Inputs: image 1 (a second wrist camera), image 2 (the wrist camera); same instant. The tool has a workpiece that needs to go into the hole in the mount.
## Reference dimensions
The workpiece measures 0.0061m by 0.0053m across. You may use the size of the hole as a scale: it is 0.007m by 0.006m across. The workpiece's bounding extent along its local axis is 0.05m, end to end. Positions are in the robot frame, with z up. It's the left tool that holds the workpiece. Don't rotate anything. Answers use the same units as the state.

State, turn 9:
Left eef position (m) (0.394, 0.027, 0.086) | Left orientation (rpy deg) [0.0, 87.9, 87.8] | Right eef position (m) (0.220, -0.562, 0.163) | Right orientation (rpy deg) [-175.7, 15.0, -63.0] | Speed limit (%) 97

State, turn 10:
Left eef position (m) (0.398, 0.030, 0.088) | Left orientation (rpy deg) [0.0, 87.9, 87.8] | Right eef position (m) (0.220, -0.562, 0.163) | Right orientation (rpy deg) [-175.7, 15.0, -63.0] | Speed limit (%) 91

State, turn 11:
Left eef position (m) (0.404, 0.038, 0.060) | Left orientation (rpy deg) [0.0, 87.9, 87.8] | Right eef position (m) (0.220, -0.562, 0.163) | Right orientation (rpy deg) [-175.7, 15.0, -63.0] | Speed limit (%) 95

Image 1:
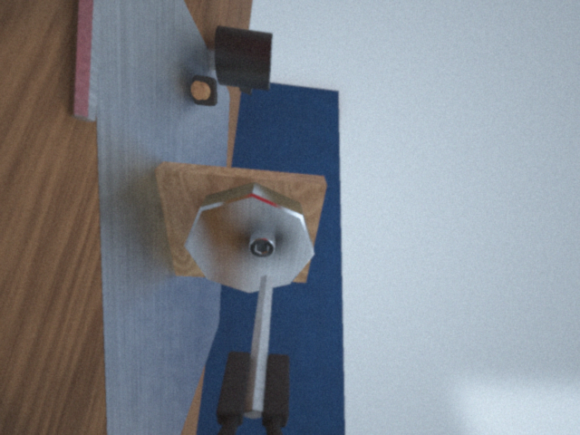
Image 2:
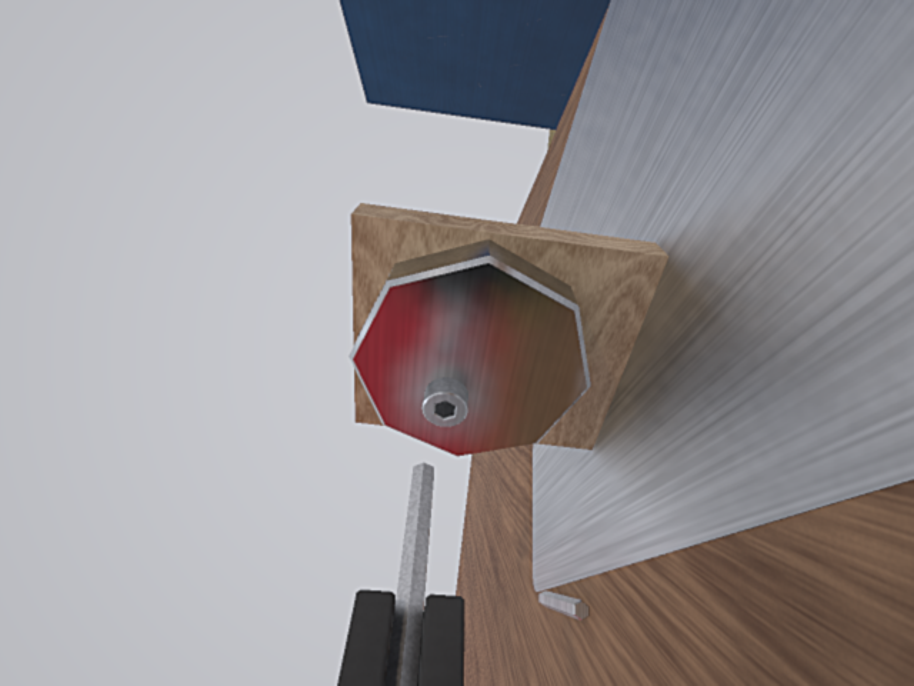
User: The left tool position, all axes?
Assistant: (0.404, 0.038, 0.060)

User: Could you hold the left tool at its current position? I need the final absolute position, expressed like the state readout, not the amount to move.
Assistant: (0.404, 0.038, 0.060)

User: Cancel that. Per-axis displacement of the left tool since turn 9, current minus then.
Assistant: (0.010, 0.011, -0.026)
